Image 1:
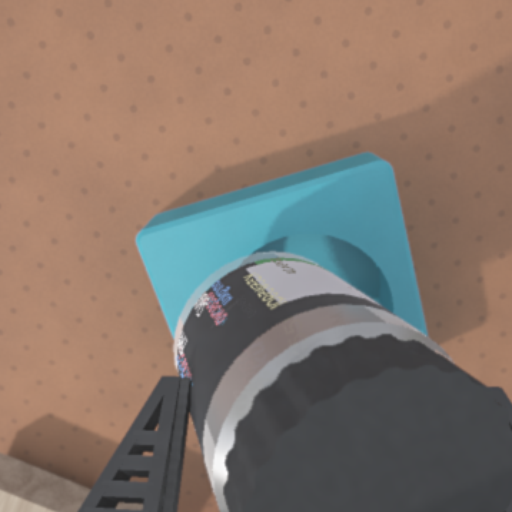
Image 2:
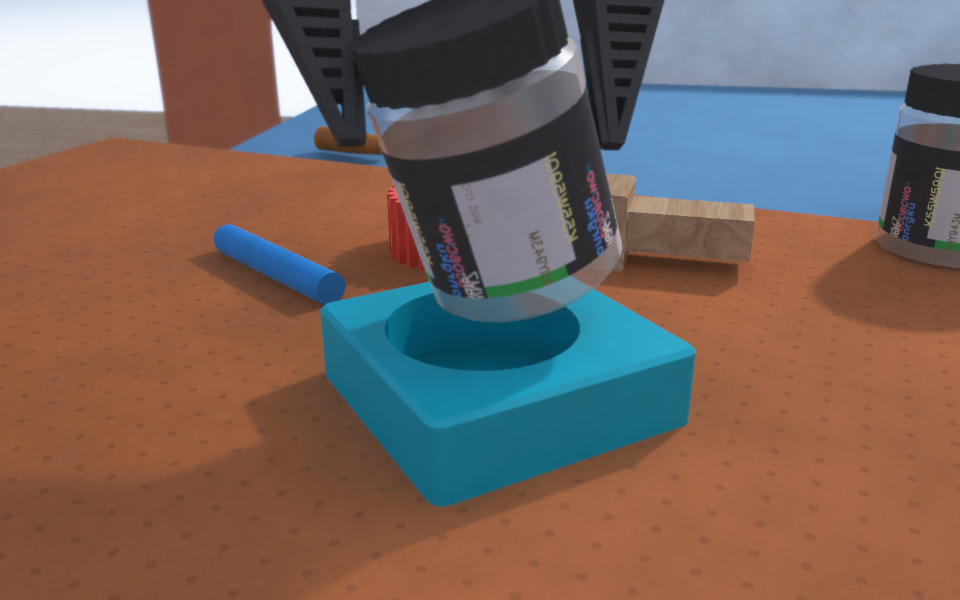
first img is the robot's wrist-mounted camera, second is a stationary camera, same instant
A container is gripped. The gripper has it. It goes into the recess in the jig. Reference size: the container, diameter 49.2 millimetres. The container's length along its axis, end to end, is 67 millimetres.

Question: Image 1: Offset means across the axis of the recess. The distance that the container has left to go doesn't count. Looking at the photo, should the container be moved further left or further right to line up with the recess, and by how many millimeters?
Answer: Further right, 12 mm

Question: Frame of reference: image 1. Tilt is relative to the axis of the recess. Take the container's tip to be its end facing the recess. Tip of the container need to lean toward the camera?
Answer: Yes

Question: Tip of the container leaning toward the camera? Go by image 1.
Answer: No

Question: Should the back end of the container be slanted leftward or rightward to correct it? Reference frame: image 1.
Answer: It should be slanted leftward.

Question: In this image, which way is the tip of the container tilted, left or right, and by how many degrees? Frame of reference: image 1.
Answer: Left, 17 degrees
